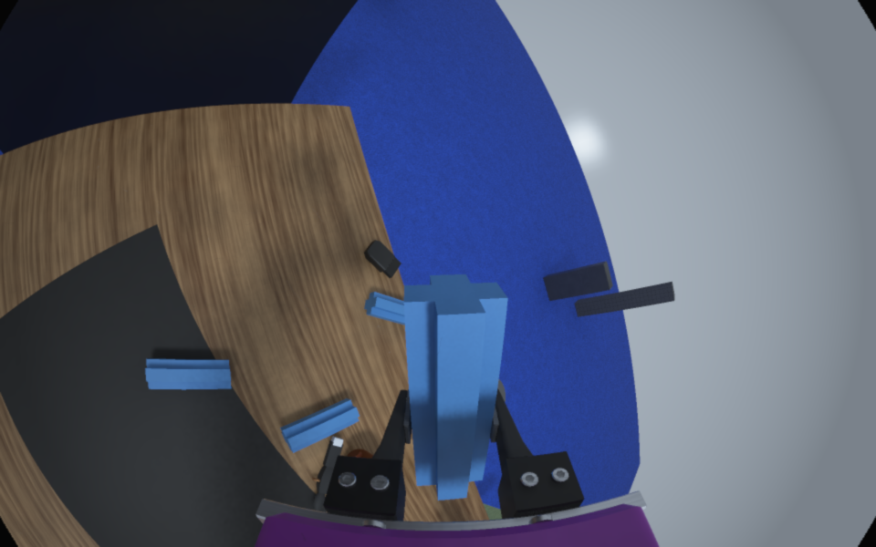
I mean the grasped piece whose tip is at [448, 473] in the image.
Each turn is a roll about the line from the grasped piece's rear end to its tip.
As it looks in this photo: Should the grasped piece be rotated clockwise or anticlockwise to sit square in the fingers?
clockwise
